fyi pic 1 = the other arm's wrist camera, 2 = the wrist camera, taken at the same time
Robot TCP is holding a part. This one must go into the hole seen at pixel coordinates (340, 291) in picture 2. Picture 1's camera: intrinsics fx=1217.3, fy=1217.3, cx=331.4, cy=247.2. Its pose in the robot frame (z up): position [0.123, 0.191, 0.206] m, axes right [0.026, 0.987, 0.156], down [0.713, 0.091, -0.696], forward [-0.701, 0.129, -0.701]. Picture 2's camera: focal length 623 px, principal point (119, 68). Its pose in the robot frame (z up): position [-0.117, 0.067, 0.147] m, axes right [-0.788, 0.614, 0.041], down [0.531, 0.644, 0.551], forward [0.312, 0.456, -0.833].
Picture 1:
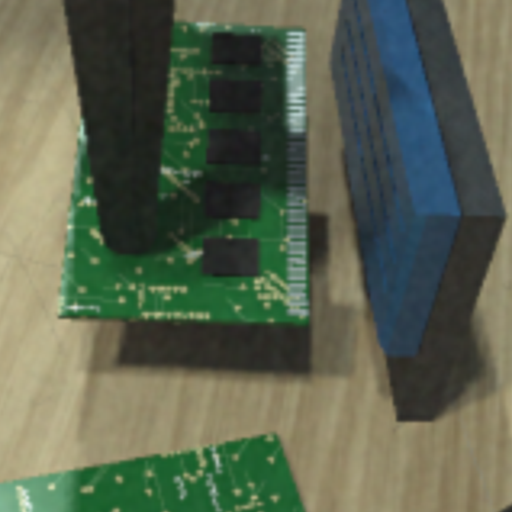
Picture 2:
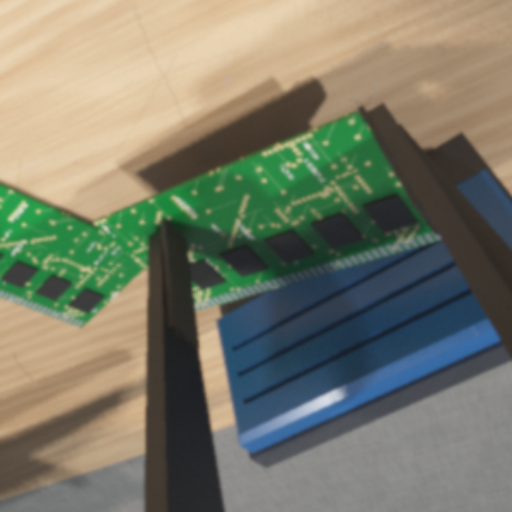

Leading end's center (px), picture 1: (306, 165)
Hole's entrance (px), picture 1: (361, 157)
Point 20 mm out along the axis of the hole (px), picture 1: (271, 153)
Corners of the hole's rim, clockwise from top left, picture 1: (342, 48), (386, 282), (384, 289), (341, 55)
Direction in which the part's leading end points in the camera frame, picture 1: [0.99, 0.04, 0.09]
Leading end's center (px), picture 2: (307, 276)
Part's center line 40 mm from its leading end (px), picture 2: (228, 193)
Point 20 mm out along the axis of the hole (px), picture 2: (302, 259)
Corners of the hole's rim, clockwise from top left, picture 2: (235, 344), (459, 224), (463, 229), (236, 349)
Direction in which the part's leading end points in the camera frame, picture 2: [0.63, 0.67, 0.40]
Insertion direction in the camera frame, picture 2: [0.68, 0.60, 0.43]
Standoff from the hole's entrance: 12.5 mm
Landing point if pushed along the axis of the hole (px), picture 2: (330, 296)
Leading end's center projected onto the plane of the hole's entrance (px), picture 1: (363, 168)
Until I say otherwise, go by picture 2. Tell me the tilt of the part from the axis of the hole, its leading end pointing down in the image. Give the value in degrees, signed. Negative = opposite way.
5
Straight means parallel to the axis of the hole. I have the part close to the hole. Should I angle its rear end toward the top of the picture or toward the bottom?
Bottom
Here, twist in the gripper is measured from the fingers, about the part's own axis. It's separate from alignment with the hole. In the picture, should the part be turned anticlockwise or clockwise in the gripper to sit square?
anticlockwise
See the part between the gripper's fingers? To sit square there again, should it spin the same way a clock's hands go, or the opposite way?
It should spin the opposite way to a clock's hands, by 11°.
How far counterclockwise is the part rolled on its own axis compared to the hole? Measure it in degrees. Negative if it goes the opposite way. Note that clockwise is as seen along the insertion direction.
-11
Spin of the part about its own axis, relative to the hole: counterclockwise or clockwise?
Clockwise
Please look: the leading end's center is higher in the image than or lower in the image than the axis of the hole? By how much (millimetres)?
Lower, 3.0 mm
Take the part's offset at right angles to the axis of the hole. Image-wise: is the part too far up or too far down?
Too far down
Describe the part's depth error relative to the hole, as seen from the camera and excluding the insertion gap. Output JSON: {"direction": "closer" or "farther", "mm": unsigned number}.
{"direction": "farther", "mm": 1.6}
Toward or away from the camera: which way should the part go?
Toward the camera
